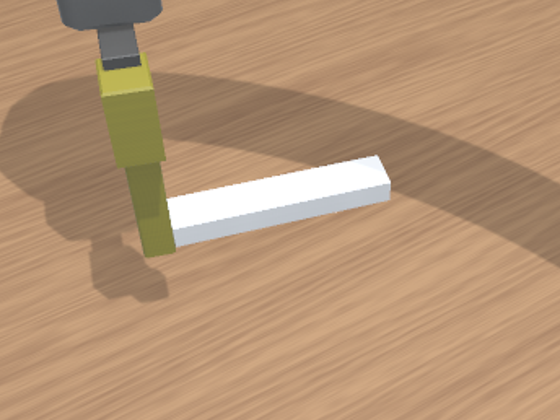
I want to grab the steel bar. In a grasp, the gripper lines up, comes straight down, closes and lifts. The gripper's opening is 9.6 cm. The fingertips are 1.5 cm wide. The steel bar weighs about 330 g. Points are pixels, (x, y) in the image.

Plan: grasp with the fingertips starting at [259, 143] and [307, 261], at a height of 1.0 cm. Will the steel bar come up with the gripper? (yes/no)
yes
